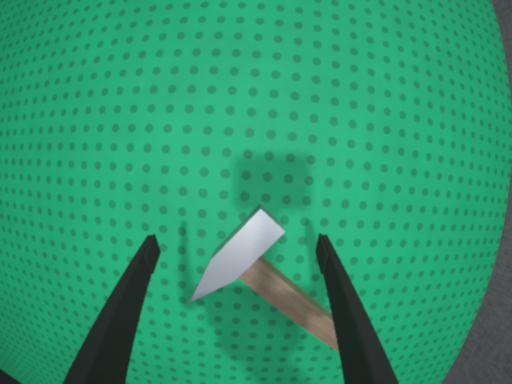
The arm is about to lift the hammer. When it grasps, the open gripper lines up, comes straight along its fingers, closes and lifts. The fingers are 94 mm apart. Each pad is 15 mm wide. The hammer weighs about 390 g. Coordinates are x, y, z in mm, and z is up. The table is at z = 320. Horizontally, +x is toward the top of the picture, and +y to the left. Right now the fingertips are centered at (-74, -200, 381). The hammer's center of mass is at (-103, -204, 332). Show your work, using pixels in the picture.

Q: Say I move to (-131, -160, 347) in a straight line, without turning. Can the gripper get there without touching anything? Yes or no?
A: Path of the gripper's tip: (236, 244) to (190, 297)
Height above the table: 61 mm to 27 mm
Nothing is in the way.
Answer: Yes
